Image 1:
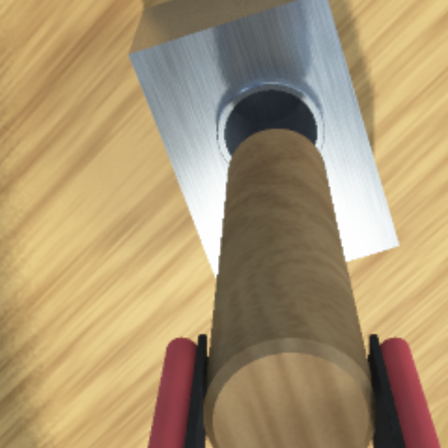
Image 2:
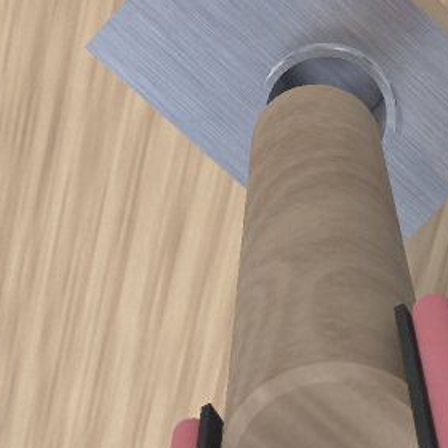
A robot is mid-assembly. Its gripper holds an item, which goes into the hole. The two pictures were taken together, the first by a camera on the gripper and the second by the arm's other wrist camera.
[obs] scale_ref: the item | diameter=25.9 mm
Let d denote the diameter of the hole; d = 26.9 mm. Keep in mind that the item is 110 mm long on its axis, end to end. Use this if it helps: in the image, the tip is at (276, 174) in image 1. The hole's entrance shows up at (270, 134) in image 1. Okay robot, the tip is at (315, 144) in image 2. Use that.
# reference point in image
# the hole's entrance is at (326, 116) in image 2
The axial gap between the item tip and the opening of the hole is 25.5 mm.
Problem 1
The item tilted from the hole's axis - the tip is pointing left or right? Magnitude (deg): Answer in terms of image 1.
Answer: right, 1°
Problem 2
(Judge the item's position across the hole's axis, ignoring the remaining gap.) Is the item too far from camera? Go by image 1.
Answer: Yes
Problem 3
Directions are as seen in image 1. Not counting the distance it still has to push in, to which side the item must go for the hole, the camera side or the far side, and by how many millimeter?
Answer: To the camera side, 1.1 mm.
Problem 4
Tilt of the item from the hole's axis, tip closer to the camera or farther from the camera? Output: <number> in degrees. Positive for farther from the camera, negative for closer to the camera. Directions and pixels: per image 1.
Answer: 6
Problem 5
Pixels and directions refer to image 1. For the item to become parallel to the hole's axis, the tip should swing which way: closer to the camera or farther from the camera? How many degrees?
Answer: closer, 6°
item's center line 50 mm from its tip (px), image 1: (281, 252)
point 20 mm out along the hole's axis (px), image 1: (274, 162)
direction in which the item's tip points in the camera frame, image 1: [0.00, -0.32, 0.95]
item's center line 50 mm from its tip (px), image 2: (321, 247)
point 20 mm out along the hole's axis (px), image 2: (321, 140)
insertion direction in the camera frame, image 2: [0.08, -0.26, 0.96]
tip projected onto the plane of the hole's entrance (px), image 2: (322, 112)
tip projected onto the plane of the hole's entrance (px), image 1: (272, 137)
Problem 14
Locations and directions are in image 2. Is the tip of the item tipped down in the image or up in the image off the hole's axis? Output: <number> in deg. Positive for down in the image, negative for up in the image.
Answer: -4
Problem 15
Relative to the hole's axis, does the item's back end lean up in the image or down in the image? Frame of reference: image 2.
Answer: down
